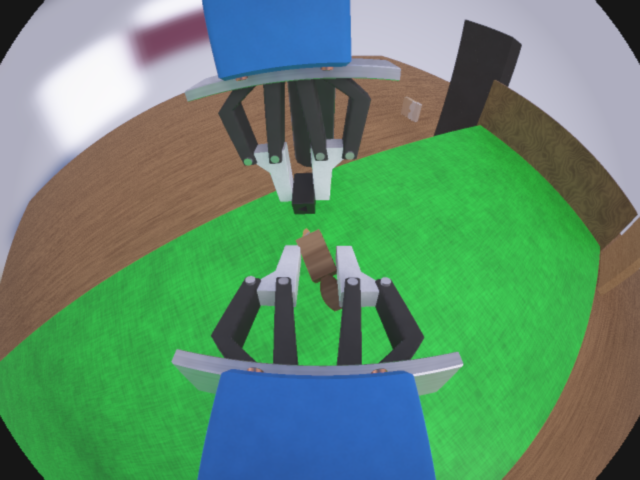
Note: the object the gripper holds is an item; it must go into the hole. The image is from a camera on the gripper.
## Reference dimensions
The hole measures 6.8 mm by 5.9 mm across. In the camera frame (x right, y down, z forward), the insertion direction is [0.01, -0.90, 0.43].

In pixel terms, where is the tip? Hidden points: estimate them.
[305, 229]
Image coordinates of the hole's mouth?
[303, 209]
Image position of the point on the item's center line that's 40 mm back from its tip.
[332, 292]
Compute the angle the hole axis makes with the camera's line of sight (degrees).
57°
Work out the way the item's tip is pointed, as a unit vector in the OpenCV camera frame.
[-0.37, -0.84, 0.40]
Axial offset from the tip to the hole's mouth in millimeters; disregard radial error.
12.2 mm
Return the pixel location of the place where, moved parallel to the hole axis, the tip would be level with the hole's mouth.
[306, 211]
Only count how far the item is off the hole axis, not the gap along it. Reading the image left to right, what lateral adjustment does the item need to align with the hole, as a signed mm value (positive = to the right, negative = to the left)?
-1.8 mm
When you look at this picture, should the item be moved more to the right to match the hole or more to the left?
left
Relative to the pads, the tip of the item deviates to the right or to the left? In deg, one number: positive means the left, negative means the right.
22
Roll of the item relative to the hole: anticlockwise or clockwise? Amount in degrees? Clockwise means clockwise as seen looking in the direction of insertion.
Hard to tell from this view: probably between 2° anticlockwise and 46° anticlockwise. I'd look again from closer, or from another side.
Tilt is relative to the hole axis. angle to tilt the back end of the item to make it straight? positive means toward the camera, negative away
-2°
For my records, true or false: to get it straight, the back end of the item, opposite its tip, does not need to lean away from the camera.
False
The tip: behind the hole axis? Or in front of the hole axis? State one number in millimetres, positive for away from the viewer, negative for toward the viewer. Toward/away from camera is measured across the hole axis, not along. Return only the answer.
2.9
